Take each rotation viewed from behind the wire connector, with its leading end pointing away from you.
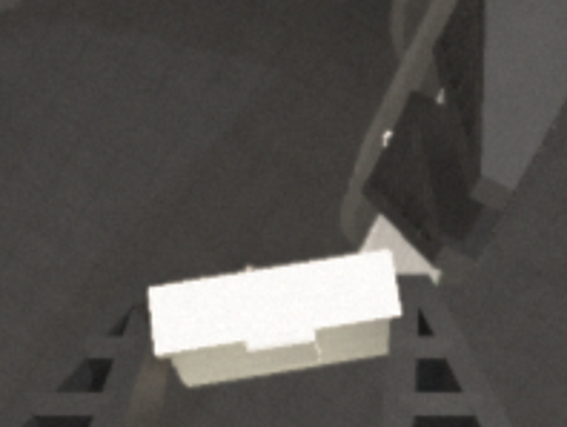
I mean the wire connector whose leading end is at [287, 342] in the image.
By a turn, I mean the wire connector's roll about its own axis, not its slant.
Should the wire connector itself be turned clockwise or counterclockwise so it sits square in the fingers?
Clockwise
